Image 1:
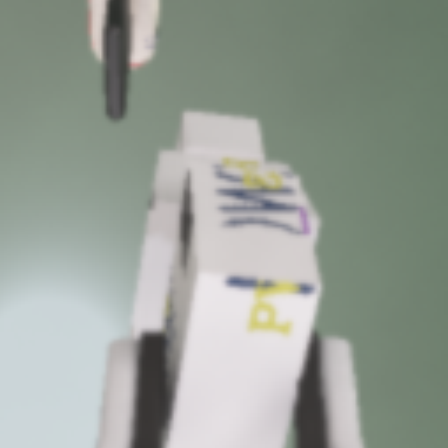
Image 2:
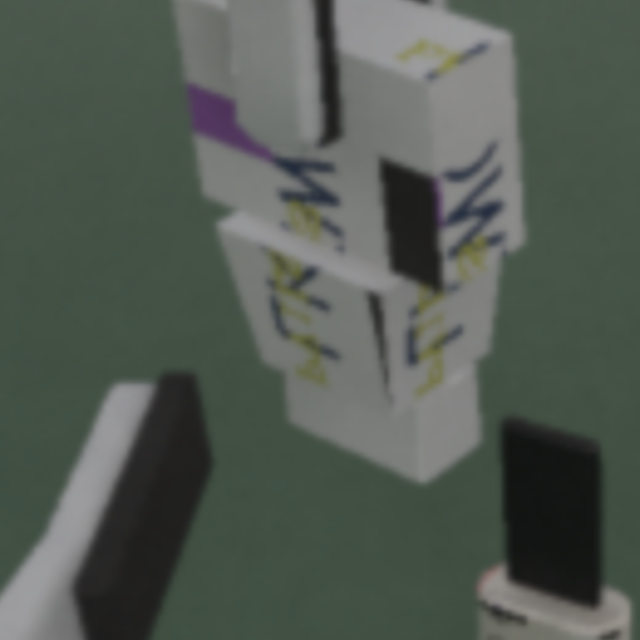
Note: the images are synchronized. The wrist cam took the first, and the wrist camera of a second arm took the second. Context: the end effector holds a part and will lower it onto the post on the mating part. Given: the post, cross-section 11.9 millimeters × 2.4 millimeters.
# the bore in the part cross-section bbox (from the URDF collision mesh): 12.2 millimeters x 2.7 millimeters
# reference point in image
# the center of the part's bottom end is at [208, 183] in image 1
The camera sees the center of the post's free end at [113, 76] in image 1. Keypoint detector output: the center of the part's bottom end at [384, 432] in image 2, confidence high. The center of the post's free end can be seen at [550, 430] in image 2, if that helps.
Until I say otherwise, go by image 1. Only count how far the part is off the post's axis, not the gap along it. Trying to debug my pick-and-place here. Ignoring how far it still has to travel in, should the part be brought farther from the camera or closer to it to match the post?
Closer

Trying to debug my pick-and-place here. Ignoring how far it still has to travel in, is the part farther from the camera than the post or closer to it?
Farther

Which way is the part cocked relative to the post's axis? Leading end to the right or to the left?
Left

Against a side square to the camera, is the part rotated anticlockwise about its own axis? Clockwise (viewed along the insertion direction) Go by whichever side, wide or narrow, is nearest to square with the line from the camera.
No

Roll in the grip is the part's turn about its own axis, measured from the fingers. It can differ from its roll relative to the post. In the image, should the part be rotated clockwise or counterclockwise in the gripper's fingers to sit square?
counterclockwise

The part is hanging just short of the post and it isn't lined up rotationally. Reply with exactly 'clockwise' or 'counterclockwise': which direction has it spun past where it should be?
clockwise

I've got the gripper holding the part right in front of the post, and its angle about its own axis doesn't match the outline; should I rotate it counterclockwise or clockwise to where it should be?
Rotate it 9° counterclockwise.
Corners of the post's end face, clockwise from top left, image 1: [106, 34], [117, 34], [120, 117], [110, 117]
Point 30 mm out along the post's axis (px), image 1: [99, 199]
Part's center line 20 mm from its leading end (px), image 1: [217, 268]
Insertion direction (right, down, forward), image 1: [-0.01, -0.59, 0.81]
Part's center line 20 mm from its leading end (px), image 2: [367, 267]
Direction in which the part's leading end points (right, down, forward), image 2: [-0.03, 0.80, 0.60]
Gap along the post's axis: 2.0 mm
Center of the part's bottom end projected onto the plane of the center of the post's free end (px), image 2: [386, 448]
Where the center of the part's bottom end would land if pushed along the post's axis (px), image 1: [208, 176]
